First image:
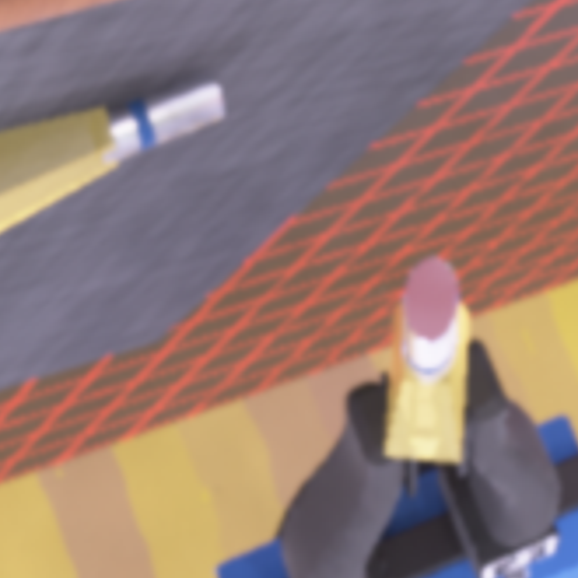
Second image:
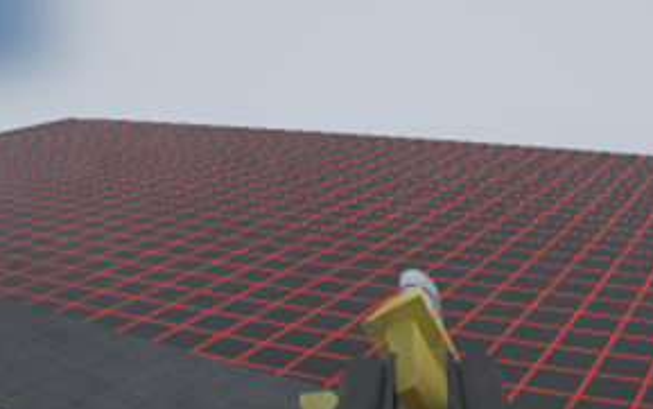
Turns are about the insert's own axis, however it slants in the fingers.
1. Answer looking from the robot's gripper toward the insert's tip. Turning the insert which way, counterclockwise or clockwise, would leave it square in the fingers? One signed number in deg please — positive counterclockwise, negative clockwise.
-27
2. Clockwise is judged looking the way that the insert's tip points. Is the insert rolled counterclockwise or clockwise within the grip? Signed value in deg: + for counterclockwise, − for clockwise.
+27
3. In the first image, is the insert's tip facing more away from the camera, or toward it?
Toward
